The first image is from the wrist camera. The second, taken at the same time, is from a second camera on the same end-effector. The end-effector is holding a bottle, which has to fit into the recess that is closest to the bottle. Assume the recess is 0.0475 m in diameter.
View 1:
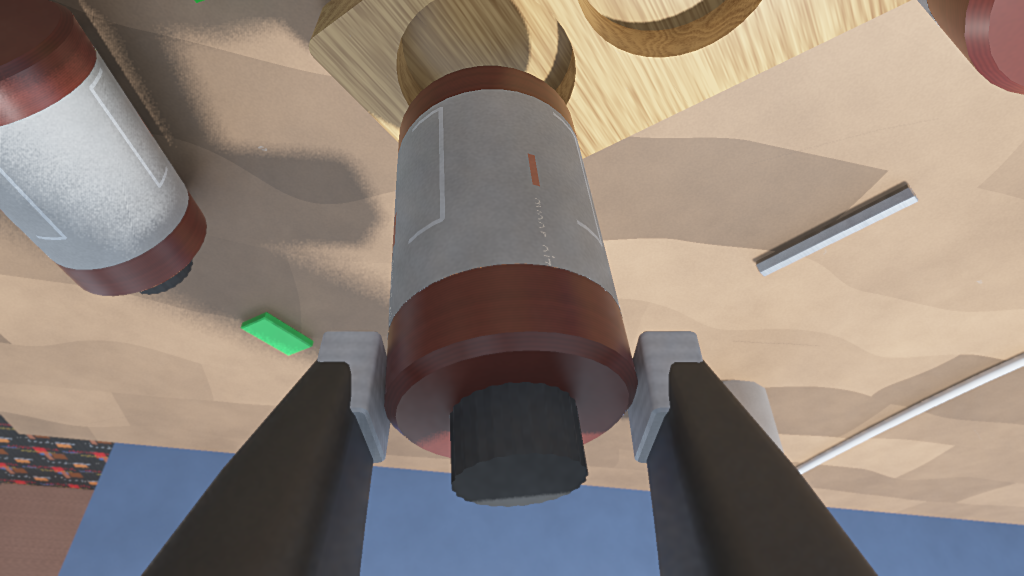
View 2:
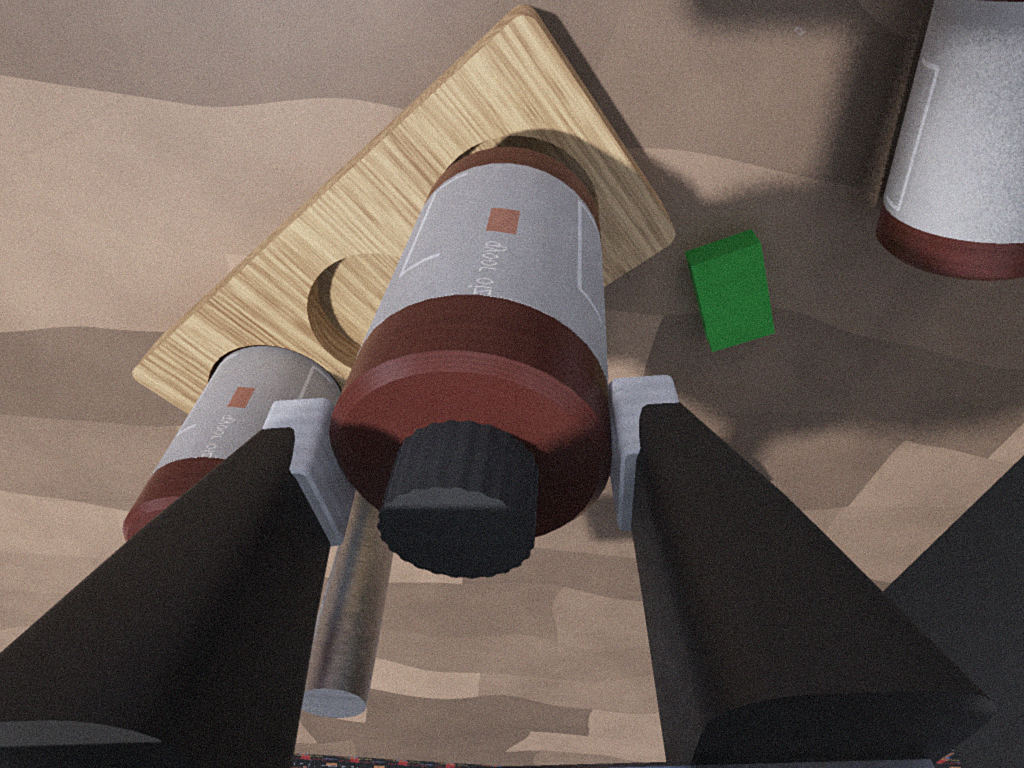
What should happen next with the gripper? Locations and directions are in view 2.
Swing the bottle's tail end 5 degrees right, pivoting on its leading end. Shift the bottle 6.1 mm away from the camera. Then guide it straight in.
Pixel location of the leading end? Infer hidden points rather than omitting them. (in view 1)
(487, 140)
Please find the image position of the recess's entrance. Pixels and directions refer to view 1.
(486, 76)
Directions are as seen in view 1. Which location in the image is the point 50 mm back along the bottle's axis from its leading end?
(501, 293)
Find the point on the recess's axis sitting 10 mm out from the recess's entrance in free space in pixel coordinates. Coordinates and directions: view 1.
(485, 99)
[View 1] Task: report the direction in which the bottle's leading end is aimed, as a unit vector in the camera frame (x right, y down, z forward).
[-0.09, -0.77, 0.63]
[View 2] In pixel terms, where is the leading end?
(511, 232)
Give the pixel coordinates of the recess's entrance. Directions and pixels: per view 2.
(515, 222)
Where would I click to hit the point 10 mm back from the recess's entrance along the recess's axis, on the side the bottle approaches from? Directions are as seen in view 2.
(515, 239)
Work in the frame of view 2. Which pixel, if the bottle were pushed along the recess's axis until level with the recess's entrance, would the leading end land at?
(511, 202)
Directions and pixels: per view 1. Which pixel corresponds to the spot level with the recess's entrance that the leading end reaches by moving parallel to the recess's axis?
(488, 96)
